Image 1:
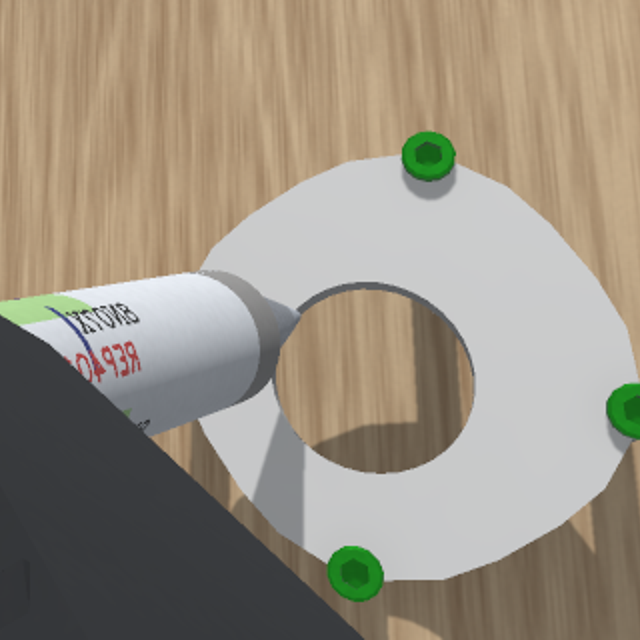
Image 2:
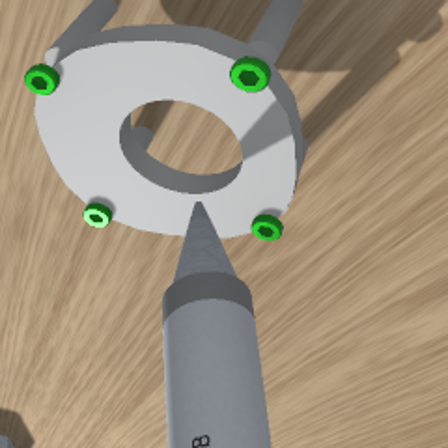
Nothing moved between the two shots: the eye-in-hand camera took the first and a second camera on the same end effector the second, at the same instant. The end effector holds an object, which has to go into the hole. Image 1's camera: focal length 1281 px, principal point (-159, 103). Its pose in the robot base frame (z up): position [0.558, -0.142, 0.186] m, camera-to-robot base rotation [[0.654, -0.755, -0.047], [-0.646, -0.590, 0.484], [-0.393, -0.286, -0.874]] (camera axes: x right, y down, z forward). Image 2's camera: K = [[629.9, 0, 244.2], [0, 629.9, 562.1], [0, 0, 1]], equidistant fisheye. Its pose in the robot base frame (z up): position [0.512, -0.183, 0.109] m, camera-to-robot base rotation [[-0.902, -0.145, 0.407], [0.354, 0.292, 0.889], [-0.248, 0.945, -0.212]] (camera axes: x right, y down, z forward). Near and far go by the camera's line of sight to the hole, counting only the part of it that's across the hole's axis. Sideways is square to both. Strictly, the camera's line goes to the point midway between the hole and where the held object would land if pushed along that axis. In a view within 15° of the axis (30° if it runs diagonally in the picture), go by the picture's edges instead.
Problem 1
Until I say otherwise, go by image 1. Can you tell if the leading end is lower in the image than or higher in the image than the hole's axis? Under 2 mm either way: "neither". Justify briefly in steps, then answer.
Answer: Leading end at (295, 316), hole at (370, 375)
Gap along the axis ≈ 4.0 mm
Pushed straight in, it lands at (297, 321)
Its miss has a component of 58.1 px up in the image
Scale that way ≈ 8.99 px/mm
Offset = 58.1 / 8.99 = 6.5 mm
=> Higher

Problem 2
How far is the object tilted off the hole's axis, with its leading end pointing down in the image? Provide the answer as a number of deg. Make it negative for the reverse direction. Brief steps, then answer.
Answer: Leading end at (295, 316)
30 mm back along its center line: (183, 345)
If it were straight, that would be at (267, 270)
The difference has a component of 66.8 px down in the image
At about 10.82 px/mm, that's 66.8 / 10.82 = 6.2 mm
Its rear end leans asin(6.2 / 30) = 12° that way, so its leading end points up in the image
=> -12

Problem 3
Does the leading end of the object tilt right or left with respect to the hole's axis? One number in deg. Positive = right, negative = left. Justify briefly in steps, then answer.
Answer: Leading end at (295, 316)
30 mm back along its center line: (183, 345)
If it were straight, that would be at (267, 270)
The difference has a component of 93.1 px left
At about 11.13 px/mm, that's 93.1 / 11.13 = 8.4 mm
Its rear end leans asin(8.4 / 30) = 16° that way, so its leading end points right
=> +16

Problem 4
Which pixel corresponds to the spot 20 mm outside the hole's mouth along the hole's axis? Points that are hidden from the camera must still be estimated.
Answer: (363, 355)

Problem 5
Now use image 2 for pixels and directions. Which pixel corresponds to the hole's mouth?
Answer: (179, 149)

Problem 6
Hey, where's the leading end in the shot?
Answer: (198, 204)

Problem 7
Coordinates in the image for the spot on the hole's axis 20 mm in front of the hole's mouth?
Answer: (138, 233)

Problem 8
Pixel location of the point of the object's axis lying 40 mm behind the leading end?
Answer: (215, 397)

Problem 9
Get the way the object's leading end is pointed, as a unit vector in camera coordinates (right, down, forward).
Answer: [-0.09, -0.95, 0.29]

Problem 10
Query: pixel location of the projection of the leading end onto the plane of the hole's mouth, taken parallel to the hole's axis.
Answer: (205, 189)

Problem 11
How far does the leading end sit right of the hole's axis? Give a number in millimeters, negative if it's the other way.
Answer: +6.8

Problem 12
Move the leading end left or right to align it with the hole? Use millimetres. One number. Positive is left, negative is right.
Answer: +6.8
